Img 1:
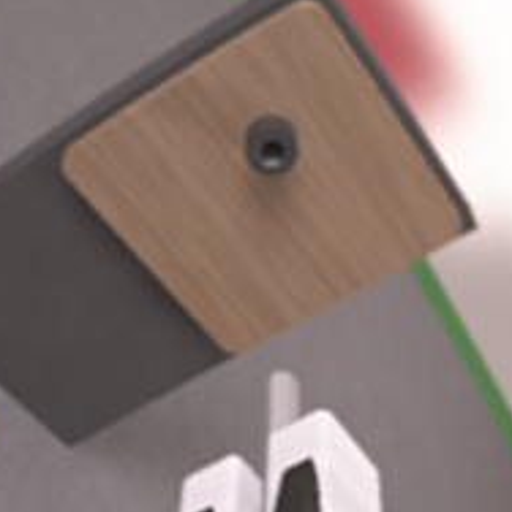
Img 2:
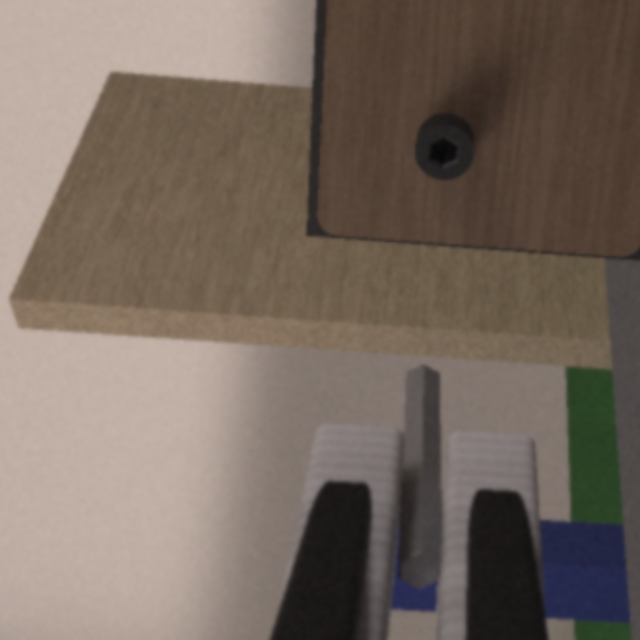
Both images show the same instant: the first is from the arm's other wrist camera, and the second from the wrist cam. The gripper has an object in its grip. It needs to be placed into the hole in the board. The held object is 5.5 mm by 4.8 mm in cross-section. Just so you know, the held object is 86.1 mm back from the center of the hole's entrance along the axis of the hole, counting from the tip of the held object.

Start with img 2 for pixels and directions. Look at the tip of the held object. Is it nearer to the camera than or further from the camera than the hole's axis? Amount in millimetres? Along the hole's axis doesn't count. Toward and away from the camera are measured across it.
Further, 1.2 mm

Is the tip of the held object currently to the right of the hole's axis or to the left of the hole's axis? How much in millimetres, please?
Left, 0.7 mm

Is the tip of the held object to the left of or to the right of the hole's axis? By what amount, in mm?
Left, 0.7 mm

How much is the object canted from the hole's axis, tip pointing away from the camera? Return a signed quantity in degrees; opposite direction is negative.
-1
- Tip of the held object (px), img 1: (281, 382)
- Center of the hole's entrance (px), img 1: (271, 152)
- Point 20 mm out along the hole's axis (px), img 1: (273, 194)
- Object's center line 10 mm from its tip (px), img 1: (280, 423)
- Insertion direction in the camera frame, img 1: [-0.08, -0.71, 0.70]
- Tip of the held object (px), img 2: (422, 379)
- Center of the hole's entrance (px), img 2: (444, 152)
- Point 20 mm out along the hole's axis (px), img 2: (441, 188)
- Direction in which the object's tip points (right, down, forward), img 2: [-0.06, -0.33, 0.94]
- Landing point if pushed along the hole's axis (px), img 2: (440, 157)
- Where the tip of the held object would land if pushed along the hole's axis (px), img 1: (271, 147)

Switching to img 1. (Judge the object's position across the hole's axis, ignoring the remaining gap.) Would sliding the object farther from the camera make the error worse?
No

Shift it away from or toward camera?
Away
